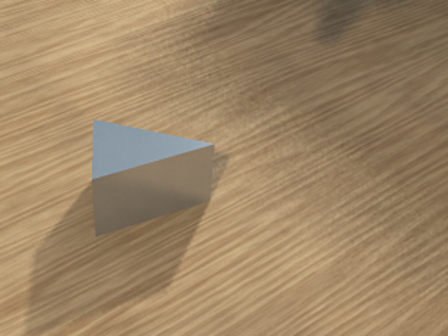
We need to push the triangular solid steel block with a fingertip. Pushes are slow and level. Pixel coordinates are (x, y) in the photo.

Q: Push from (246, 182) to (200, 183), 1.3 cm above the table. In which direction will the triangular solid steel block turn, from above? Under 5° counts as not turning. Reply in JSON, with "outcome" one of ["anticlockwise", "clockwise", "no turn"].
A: {"outcome": "no turn"}
